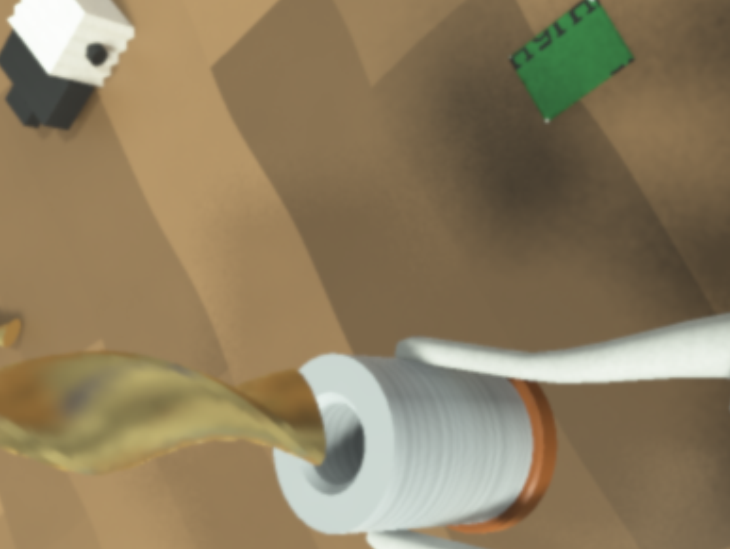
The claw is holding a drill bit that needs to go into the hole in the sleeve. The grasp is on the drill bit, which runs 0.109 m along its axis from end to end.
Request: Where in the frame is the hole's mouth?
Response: [329, 443]
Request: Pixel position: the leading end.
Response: [304, 415]
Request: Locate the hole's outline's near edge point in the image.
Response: [358, 444]
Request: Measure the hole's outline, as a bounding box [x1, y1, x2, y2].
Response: [302, 402, 358, 485]
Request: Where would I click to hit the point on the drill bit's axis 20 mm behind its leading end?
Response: [142, 413]
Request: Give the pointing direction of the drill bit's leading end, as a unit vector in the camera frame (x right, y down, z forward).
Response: [0.83, 0.01, 0.56]
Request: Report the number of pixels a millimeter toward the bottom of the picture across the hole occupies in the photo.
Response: 7.1
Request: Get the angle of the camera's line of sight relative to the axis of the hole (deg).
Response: 48.3
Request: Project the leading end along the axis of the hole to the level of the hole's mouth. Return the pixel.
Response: [458, 418]
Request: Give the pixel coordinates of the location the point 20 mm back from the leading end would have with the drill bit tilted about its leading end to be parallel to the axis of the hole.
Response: [142, 413]
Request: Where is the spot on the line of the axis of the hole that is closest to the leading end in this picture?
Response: [184, 444]
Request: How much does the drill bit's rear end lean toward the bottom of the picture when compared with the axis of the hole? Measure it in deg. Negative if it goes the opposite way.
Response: 0.0
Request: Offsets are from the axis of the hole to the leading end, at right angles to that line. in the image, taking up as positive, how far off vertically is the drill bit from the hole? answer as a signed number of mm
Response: +3 mm
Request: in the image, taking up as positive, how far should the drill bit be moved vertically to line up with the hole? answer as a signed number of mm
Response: -3 mm
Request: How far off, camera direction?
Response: 23 mm too close to the camera.
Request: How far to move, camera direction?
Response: 23 mm away from the camera.
